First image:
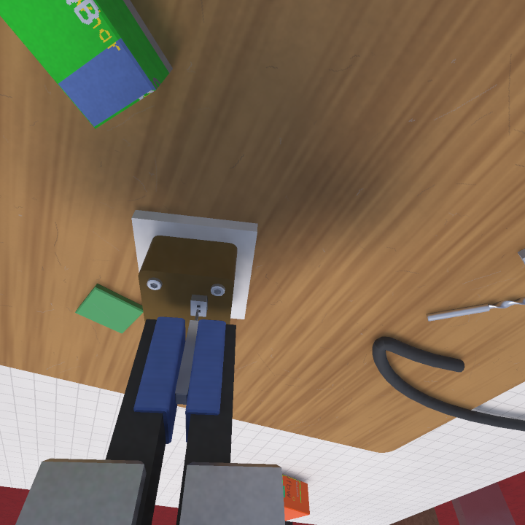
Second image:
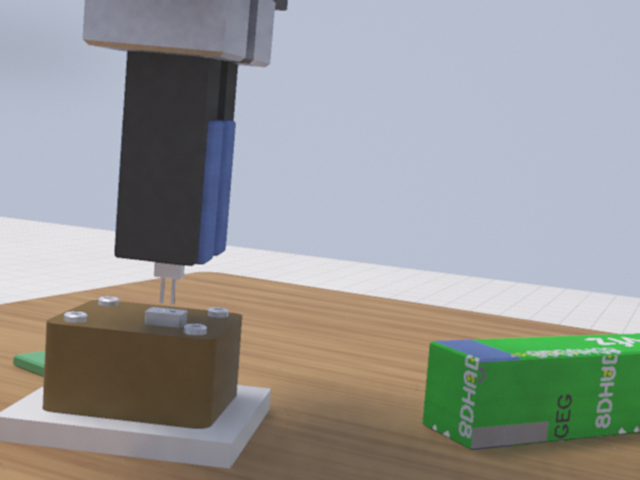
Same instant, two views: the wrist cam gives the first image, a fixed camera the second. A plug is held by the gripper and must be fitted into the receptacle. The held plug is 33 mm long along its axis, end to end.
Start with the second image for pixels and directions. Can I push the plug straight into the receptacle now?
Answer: Yes. It's lined up and straight, so push it straight in.
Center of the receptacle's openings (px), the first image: (198,308)
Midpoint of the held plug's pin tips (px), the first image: (197,312)
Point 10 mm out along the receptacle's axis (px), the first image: (194,331)
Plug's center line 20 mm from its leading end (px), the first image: (188,360)
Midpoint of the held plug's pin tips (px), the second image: (167,303)
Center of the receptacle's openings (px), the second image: (166,310)
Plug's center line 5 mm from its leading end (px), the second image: (168,281)
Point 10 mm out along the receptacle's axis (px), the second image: (169,266)
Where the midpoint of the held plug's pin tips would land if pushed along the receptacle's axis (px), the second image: (166,310)
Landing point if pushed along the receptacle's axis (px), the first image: (198,308)
